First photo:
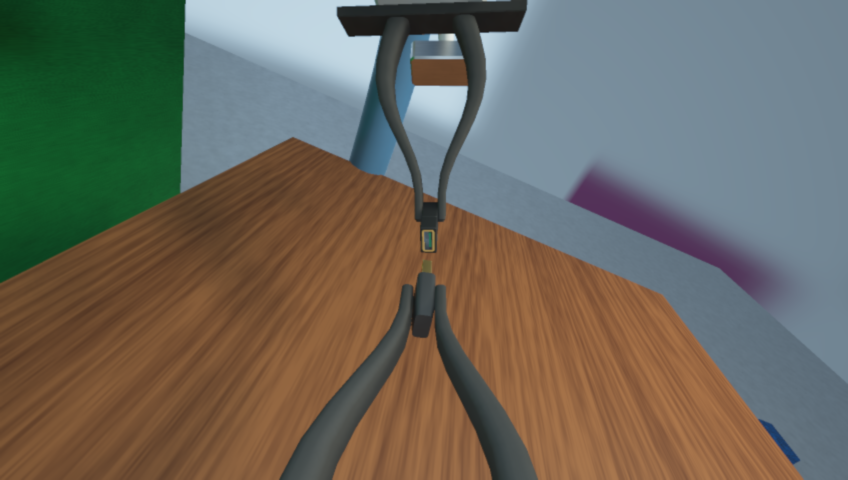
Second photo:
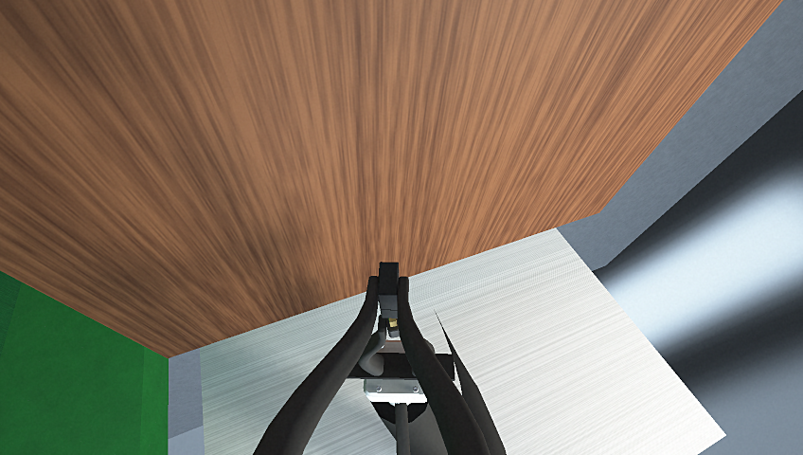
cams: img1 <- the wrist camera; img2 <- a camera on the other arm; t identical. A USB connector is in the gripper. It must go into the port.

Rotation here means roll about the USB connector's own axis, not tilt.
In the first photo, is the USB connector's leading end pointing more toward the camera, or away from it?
away

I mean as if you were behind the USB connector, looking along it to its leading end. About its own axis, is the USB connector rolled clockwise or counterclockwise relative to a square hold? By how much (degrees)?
clockwise, 10 degrees

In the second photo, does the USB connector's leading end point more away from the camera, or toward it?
toward

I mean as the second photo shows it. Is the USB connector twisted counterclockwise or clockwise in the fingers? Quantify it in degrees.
counterclockwise, 10 degrees

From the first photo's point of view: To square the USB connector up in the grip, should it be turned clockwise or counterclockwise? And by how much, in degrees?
counterclockwise, 10 degrees

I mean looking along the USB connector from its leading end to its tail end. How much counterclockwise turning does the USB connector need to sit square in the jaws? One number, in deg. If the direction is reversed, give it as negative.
-10
